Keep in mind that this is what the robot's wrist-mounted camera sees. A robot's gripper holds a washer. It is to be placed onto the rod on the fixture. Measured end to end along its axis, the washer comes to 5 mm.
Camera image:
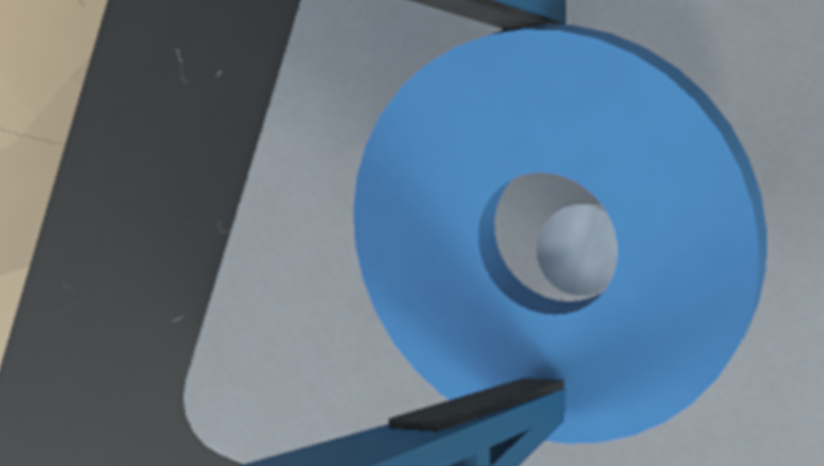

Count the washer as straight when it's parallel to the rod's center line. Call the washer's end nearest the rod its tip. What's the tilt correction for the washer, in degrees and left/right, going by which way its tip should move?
5.5° left
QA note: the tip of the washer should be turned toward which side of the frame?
Left
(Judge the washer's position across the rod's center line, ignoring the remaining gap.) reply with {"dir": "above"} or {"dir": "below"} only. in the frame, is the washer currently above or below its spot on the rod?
{"dir": "above"}
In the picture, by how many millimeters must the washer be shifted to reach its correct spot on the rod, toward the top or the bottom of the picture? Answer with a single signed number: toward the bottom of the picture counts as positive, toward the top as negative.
+2 mm
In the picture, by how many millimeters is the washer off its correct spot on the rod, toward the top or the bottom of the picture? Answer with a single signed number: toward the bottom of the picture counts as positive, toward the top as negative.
-2 mm
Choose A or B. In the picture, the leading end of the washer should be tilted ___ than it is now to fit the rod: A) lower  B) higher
A
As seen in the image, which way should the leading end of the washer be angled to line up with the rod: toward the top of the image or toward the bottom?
bottom
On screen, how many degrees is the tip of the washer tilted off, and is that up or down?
14.7°, up
